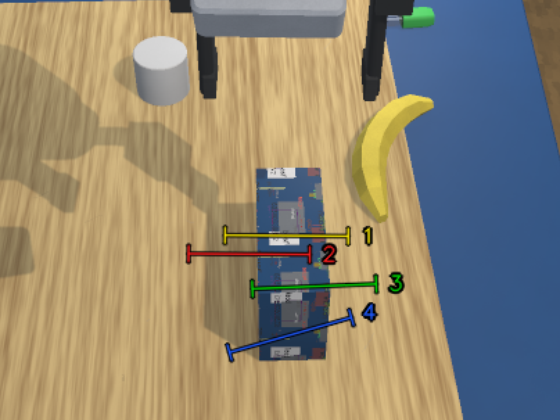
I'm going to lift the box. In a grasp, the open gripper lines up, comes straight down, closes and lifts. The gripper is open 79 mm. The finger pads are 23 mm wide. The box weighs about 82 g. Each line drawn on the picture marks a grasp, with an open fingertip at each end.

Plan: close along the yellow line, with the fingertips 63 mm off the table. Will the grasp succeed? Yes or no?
Yes
